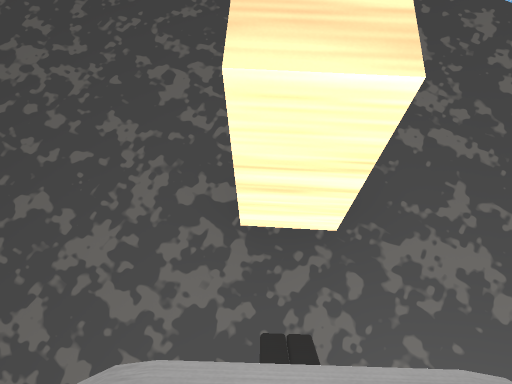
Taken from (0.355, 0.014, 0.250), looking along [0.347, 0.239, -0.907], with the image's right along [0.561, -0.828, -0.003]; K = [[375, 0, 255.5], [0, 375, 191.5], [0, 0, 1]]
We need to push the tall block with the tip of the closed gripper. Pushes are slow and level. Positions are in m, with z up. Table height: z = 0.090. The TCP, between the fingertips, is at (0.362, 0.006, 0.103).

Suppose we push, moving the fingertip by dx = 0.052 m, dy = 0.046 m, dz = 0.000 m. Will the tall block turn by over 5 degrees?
Yes.

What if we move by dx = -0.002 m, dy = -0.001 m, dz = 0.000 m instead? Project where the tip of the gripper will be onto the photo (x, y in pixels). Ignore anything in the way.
(284, 367)

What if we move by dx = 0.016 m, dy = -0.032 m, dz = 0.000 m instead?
(385, 375)

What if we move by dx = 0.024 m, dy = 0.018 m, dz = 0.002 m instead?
(280, 275)

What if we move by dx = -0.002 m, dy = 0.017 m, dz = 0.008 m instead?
(244, 335)
